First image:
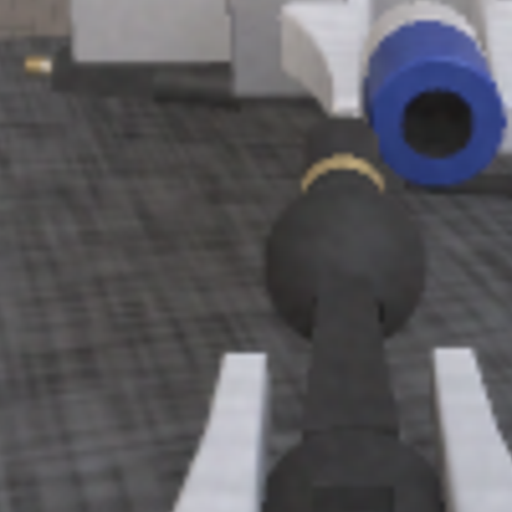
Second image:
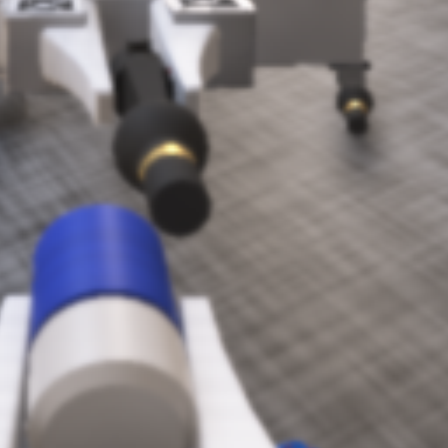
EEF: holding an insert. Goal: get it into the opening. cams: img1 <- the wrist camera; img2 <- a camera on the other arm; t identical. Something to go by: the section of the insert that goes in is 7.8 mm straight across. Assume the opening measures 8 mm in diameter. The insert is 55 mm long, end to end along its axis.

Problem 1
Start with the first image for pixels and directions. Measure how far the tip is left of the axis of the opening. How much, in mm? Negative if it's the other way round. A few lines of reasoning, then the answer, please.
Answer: Tip at [341, 146], opening at [437, 123]
Gap along the axis ≈ 7.9 mm
Pushed straight in, it lands at [340, 118]
Its miss has a component of 95.5 px left
Scale that way ≈ 9.24 px/mm
Offset = 95.5 / 9.24 = 10.3 mm
So: 10.3
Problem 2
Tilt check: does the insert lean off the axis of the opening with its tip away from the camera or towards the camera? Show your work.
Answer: If it were straight, the insert would be seen about 22° from end-on
It's seen about 31° from end-on
Its rear end leans 31 - 22 = 9° away from the camera, so its tip points towards the camera
So: towards
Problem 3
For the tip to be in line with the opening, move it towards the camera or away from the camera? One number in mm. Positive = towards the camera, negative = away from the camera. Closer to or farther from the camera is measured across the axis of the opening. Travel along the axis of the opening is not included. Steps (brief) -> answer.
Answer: The first image: tip at [341, 146], opening at [437, 123]
The second image: tip at [180, 209], opening at [99, 260]
Let g be the gap along the axis, d the offset away from the first image's camera, and s the offset to the right in the first image
s ≈ -10.3 mm
In the first image it looks 0.0 mm out along the axis: 0.37 g + 0.92 d + 0.1 s = 0.0
In the second image it looks 5.0 mm out along the axis: 0.61 g - 0.78 d + 0.14 s = 5.0
Solving: g = 7.9 mm, d = -2.1 mm
So: -2.1
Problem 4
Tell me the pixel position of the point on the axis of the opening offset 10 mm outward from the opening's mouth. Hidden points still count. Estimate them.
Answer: [446, 161]
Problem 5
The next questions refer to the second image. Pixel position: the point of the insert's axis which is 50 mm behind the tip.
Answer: [139, 84]
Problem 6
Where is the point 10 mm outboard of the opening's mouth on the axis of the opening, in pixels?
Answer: [94, 208]
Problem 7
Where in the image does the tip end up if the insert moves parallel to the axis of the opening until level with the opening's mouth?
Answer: [191, 249]
